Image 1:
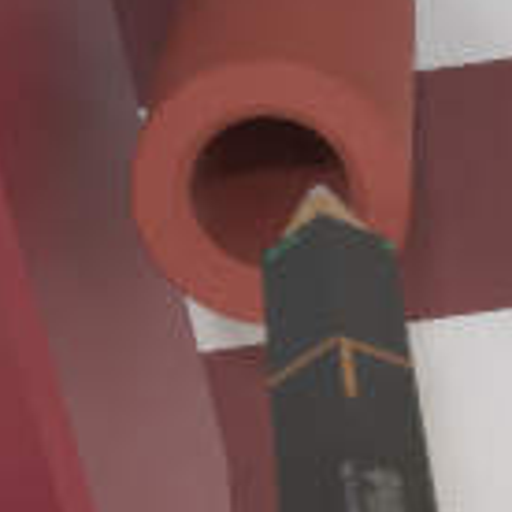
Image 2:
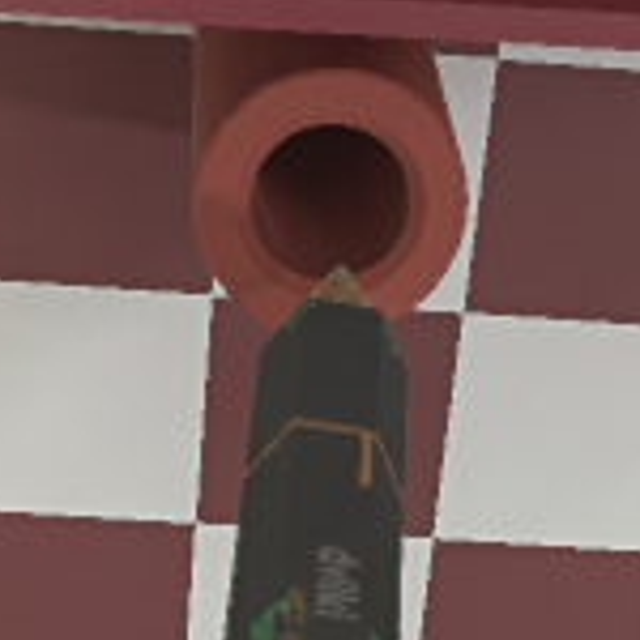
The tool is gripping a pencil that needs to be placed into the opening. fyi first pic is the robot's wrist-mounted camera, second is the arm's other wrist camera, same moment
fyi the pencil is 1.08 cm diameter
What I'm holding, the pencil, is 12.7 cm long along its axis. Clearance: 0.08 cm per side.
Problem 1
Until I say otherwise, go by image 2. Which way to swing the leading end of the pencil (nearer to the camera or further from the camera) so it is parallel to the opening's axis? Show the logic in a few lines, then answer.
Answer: Leading end at (340, 272)
30 mm back along its center line: (325, 470)
If it were straight, that would be at (362, 439)
The difference has a component of 26.7 px further from the camera
At about 13.6 px/mm, that's 26.7 / 13.6 = 2.0 mm
Its back end leans asin(2.0 / 30) = 4° that way, so its leading end points nearer to the camera
Final answer: further
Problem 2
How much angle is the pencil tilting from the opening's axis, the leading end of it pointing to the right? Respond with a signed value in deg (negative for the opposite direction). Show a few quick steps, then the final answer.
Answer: Leading end at (340, 272)
30 mm back along its center line: (325, 470)
If it were straight, that would be at (362, 439)
The difference has a component of 41.0 px to the left
At about 14.91 px/mm, that's 41.0 / 14.91 = 2.7 mm
Its back end leans asin(2.7 / 30) = 5° that way, so its leading end points to the right
Final answer: 5
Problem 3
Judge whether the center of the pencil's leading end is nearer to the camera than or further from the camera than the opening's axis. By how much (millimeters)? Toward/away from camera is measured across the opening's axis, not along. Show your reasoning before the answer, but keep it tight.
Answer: Image 2: leading end at (340, 272), opening at (330, 208)
Image 1: leading end at (319, 191), opening at (269, 199)
Let g be the gap along the axis, d the offset away from image 2's camera, and s the offset to the right in image 2
s ≈ 0.1 mm
In image 2 it looks 4.9 mm out along the axis: 0.34 g + 0.94 d = 4.9
In image 1 it looks -1.2 mm out along the axis: 0.38 g - 0.49 d - 0.78 s = -1.2
Solving: g = 2.6 mm, d = 4.3 mm
Final answer: 4.3 mm further
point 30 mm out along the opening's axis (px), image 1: (242, 374)
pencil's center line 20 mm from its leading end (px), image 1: (335, 319)
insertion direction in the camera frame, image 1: [-0.03, -0.57, 0.82]
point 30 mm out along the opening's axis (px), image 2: (351, 365)
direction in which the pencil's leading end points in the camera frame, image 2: [0.05, -0.63, 0.77]
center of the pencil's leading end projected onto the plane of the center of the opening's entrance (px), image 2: (339, 261)
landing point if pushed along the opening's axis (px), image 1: (320, 179)
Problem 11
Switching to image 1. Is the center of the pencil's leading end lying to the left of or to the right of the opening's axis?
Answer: right
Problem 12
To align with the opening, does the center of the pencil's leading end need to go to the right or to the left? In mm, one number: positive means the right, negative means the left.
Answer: -3.6
